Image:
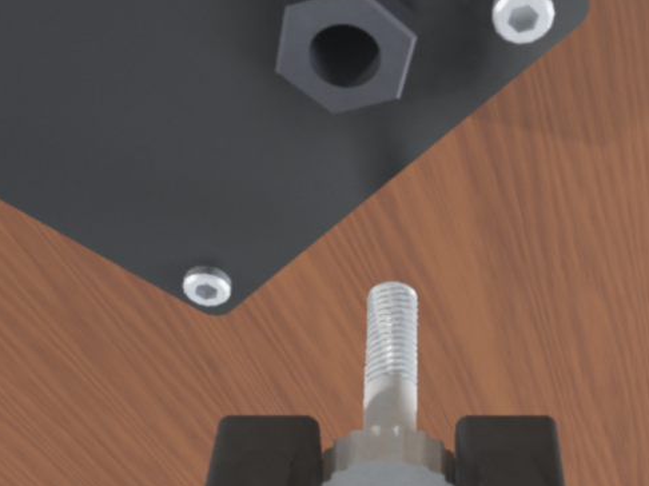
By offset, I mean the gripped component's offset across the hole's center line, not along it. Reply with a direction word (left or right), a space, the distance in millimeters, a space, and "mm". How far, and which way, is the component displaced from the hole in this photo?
right 6.3 mm
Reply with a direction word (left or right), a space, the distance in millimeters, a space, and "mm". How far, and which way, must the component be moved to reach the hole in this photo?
left 6.3 mm
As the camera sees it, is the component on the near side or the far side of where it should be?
the far side
